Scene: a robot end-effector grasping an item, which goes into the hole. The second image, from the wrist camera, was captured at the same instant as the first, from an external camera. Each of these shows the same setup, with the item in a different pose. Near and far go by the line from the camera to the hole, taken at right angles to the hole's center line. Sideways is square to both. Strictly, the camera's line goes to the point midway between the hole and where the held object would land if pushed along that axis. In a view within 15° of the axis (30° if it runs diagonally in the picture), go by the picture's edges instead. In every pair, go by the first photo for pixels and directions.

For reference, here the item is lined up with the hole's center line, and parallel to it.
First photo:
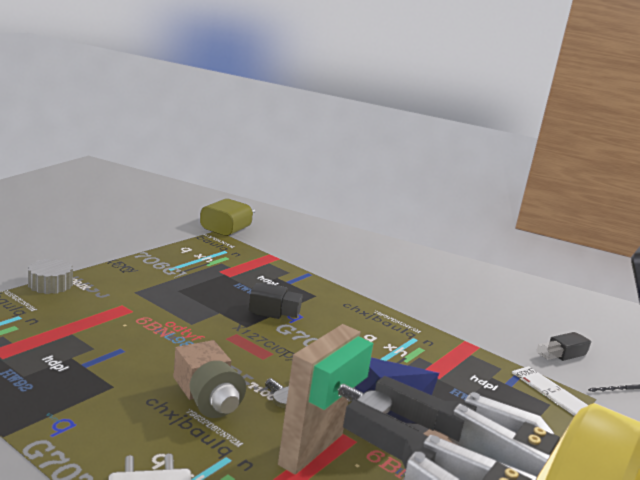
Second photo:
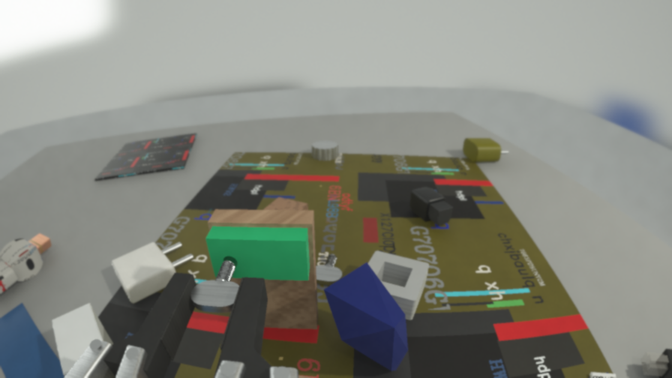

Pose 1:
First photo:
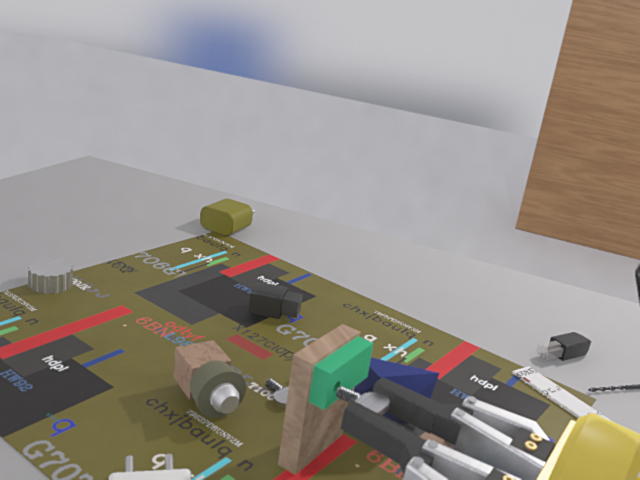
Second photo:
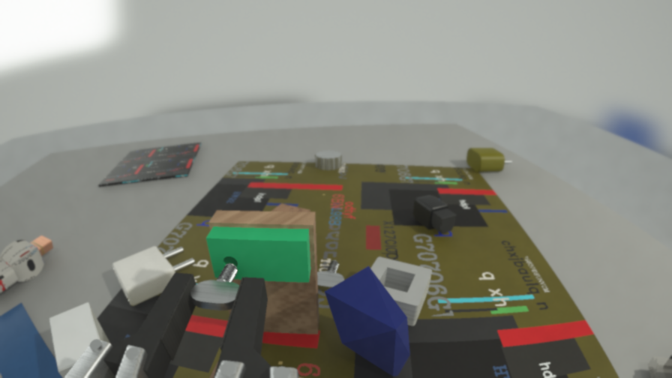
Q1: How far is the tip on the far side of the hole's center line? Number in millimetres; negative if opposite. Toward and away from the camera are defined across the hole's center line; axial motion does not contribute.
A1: 2
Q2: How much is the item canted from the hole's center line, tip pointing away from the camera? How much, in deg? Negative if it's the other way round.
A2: 4
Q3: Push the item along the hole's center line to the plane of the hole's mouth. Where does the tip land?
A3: (336, 390)
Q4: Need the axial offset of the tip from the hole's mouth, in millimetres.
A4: 2

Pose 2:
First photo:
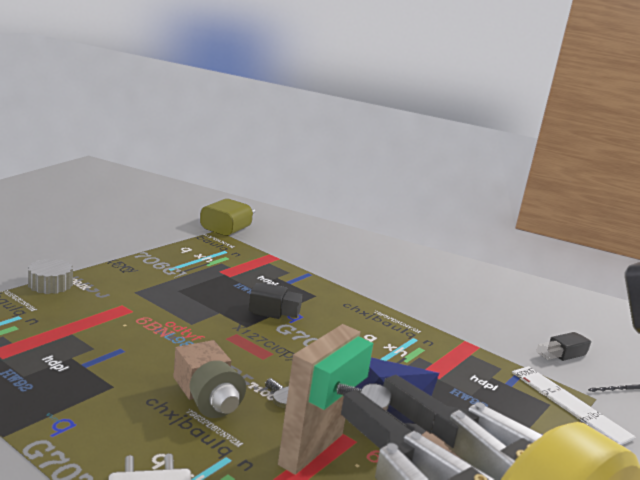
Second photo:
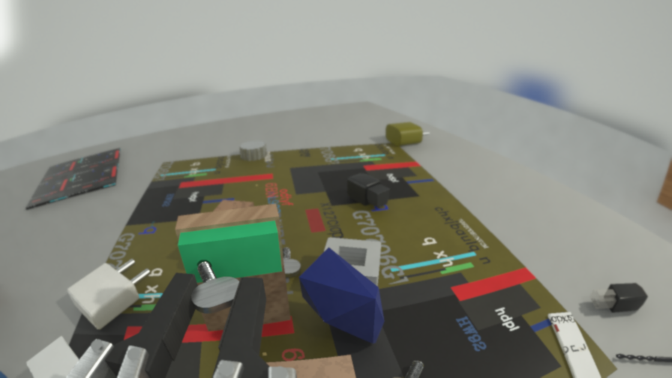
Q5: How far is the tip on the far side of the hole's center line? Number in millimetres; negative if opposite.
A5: 0
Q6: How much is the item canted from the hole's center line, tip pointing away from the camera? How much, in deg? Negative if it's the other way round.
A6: -15
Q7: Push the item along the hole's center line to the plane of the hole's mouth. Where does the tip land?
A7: (336, 387)
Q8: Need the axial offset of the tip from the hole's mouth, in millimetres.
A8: 1

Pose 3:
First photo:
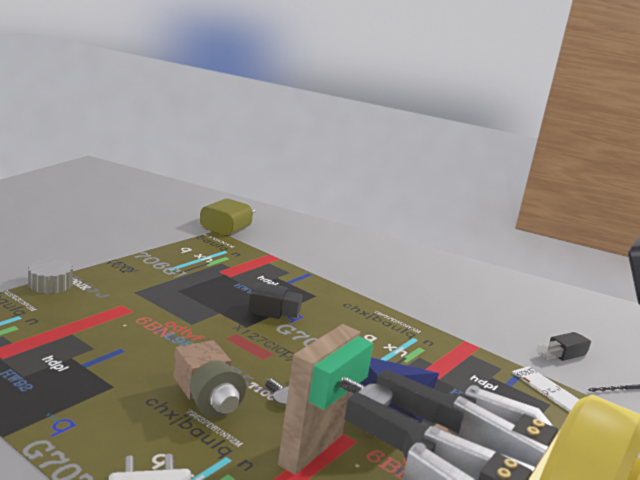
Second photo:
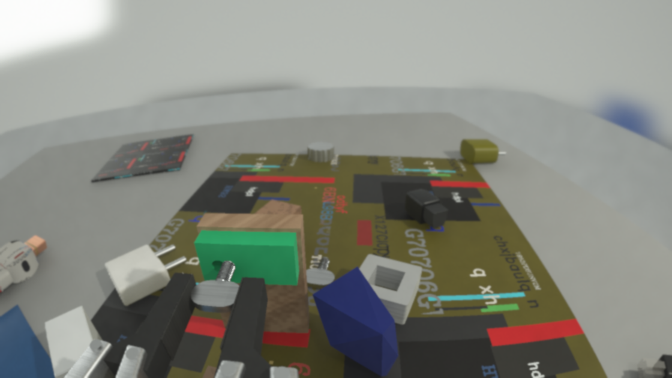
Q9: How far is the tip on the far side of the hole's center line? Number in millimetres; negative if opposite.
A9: 3
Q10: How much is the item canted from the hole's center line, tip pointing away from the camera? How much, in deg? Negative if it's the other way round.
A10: 0
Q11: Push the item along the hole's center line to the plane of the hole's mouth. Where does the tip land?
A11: (342, 382)
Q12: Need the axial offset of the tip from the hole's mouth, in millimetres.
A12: 0

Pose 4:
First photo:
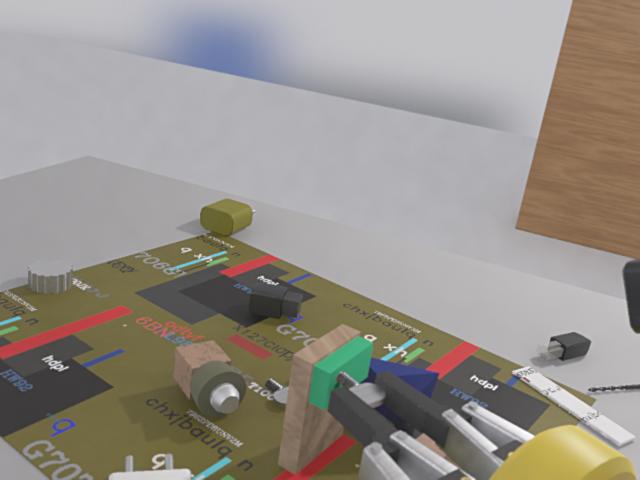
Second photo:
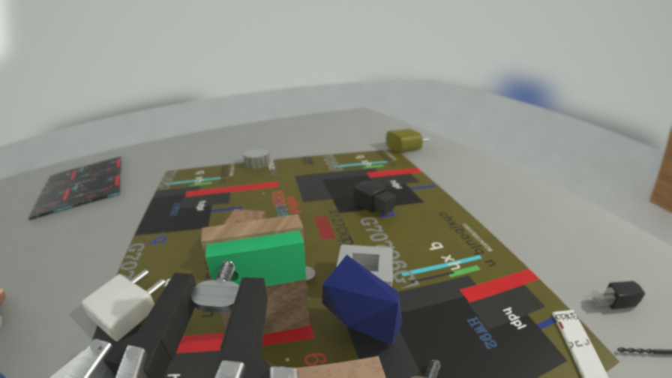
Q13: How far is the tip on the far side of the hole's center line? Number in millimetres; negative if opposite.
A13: -4
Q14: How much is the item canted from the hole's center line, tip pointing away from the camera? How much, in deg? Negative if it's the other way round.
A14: 14
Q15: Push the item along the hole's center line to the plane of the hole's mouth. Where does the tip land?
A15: (338, 375)
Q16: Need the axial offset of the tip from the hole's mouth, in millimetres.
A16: 1

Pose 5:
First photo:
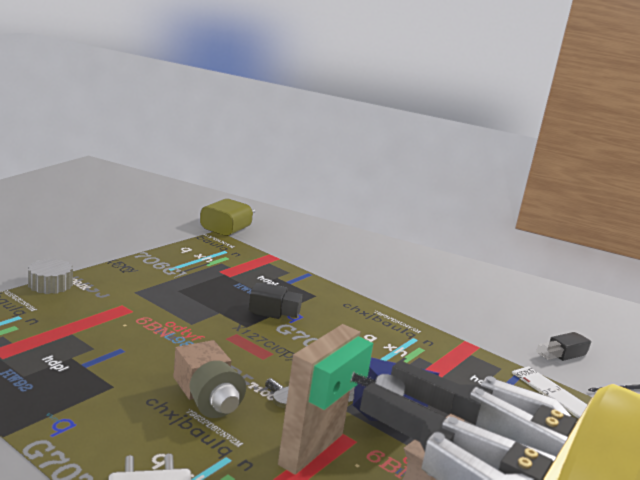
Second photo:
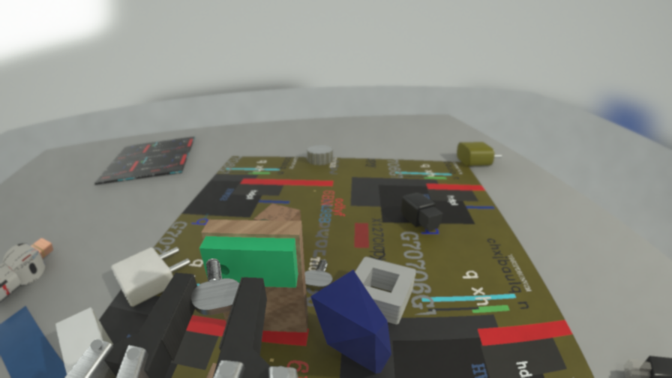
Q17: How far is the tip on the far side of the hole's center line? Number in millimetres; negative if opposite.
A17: -6
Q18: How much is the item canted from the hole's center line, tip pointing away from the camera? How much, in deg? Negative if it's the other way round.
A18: -21
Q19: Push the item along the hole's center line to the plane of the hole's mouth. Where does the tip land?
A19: (339, 370)
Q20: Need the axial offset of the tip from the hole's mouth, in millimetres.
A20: 7
